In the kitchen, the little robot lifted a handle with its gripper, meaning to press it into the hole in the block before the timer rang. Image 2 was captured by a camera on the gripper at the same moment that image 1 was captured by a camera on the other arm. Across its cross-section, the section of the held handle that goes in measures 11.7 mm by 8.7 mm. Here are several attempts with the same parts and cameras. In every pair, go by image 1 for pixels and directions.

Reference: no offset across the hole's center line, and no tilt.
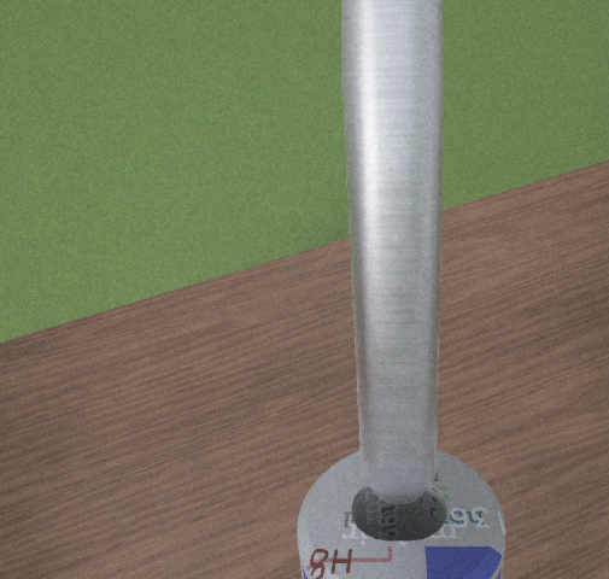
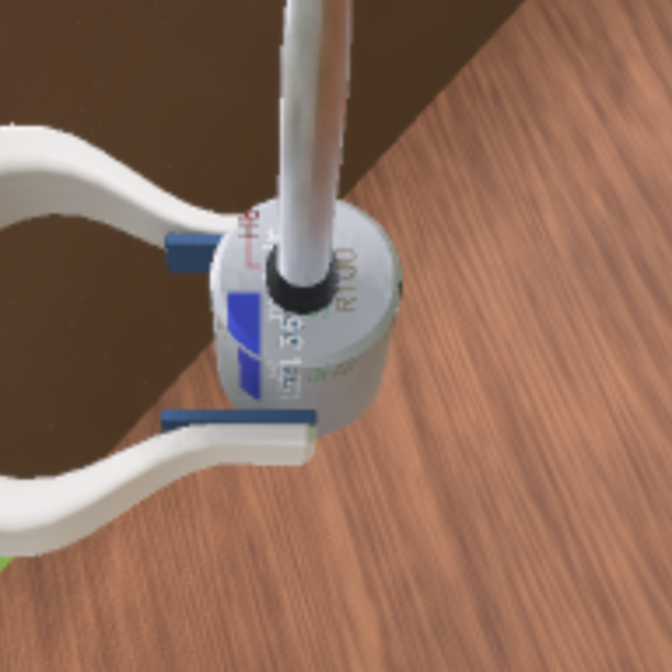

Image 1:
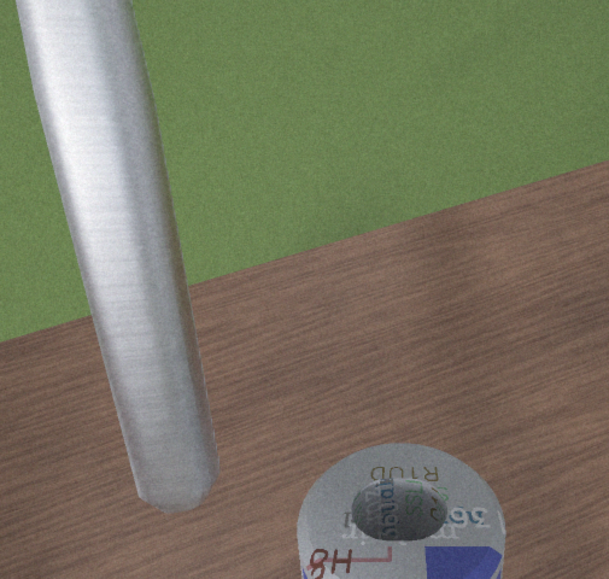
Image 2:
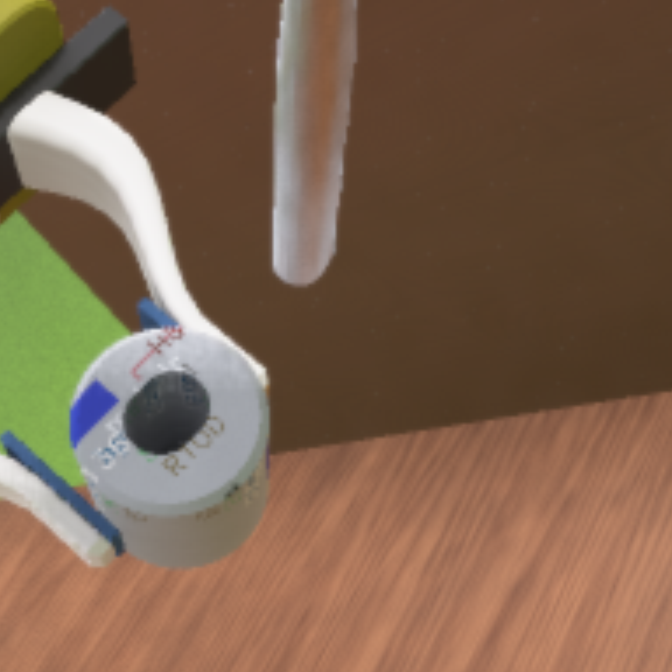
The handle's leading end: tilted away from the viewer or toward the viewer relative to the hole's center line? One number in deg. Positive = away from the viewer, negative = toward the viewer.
0
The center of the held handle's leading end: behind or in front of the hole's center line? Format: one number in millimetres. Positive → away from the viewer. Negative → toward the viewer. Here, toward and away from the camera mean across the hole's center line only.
+10.7
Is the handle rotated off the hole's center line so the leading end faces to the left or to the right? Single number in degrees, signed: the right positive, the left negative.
0
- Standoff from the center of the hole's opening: 2.2 mm

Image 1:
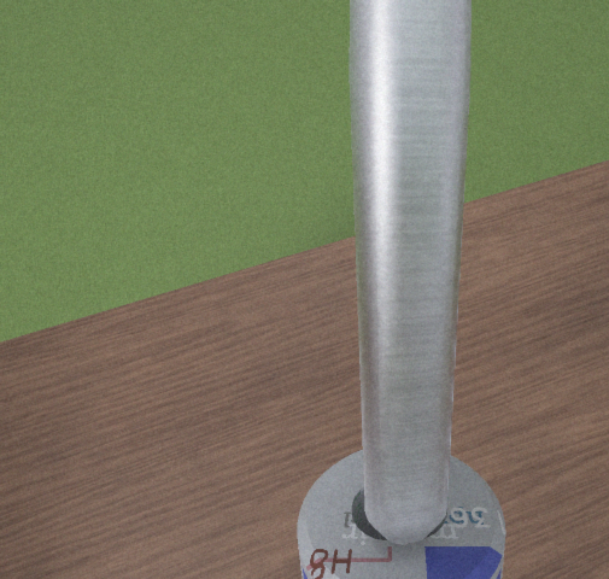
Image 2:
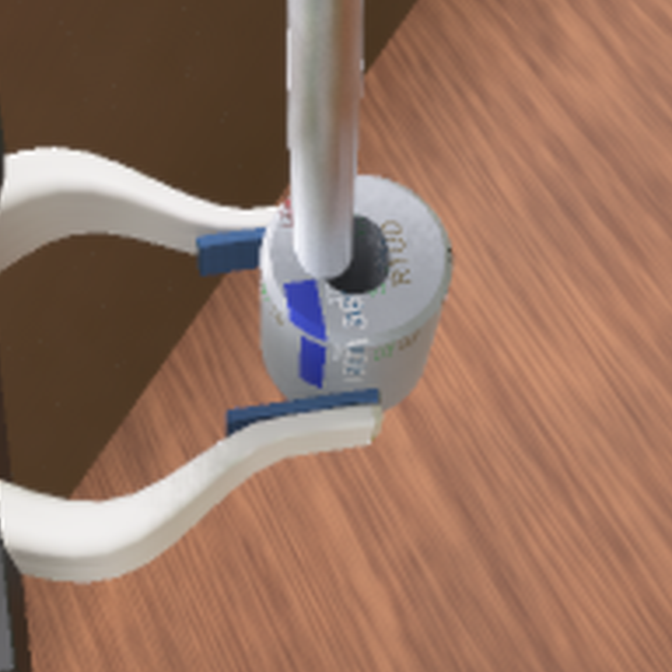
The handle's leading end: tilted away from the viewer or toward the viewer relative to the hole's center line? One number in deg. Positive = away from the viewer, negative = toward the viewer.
+2
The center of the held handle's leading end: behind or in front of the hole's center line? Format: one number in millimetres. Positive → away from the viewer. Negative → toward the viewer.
-5.7
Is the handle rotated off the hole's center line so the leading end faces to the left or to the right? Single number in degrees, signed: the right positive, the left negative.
-1
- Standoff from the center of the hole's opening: 2.2 mm

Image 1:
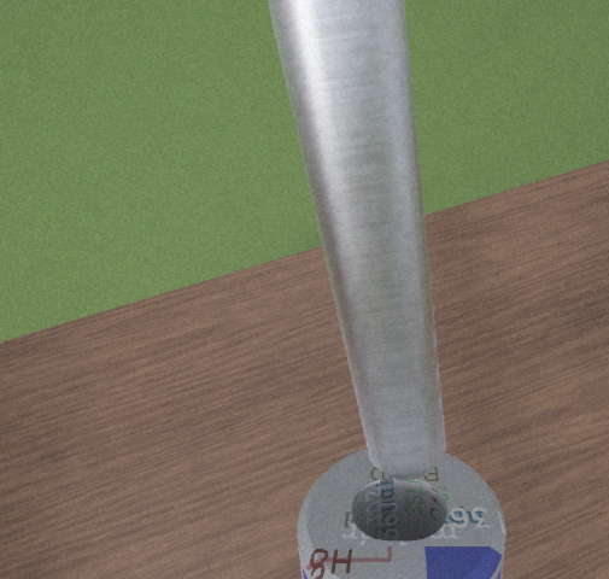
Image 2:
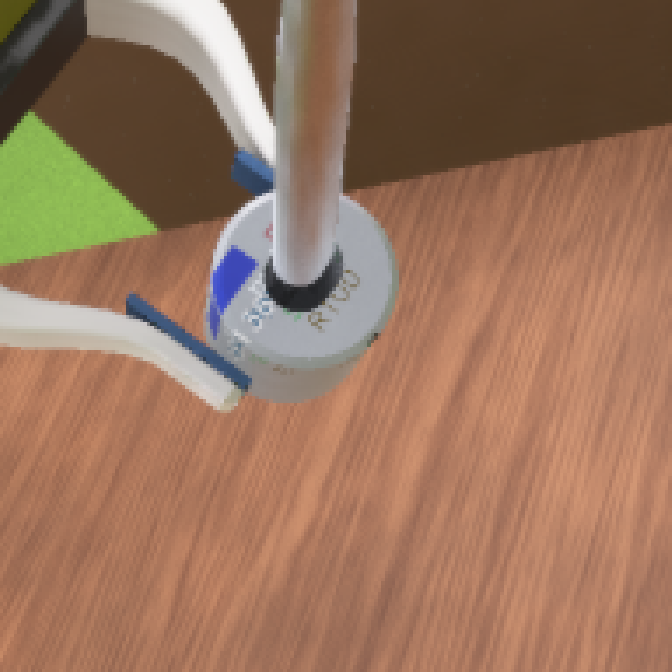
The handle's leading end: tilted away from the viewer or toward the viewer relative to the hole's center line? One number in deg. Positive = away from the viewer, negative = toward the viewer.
+10
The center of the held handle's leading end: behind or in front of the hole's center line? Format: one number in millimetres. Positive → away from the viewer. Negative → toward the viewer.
-0.1
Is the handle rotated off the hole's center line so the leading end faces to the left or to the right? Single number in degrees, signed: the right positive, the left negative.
+6
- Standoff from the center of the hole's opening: 8.3 mm

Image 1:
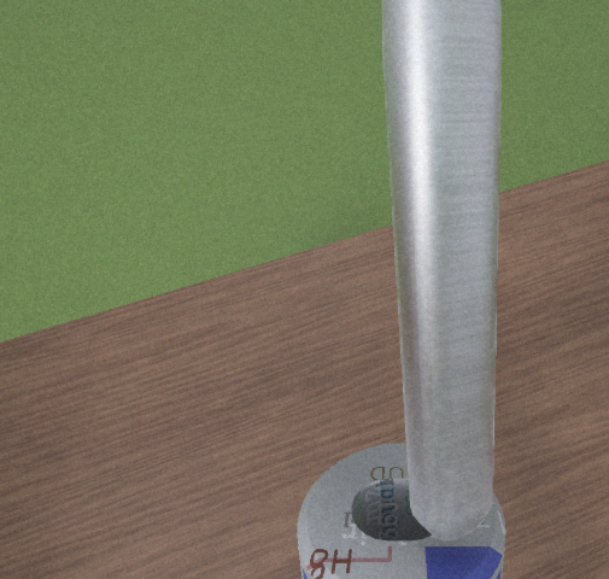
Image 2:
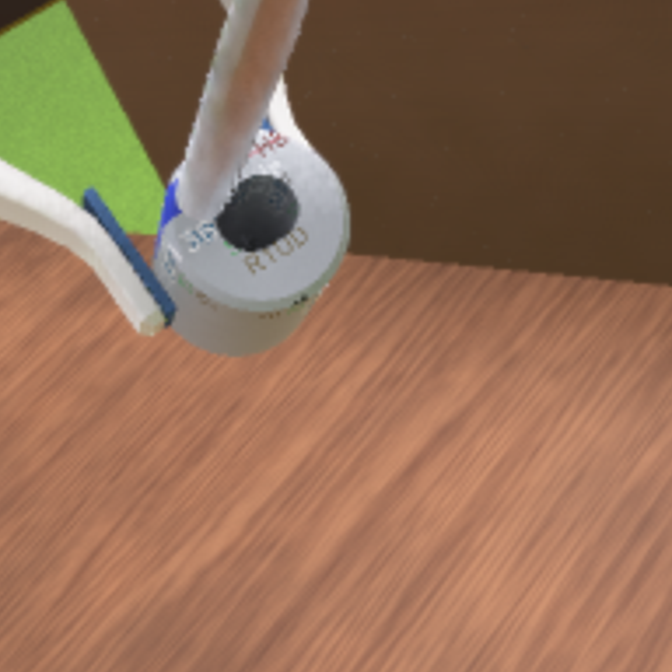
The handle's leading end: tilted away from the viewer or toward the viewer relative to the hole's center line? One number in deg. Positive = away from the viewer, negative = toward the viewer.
+1
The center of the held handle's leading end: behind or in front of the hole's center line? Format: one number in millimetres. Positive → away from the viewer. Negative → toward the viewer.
-5.9
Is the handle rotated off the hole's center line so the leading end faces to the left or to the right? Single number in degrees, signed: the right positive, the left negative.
+3
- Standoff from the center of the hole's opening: 3.8 mm
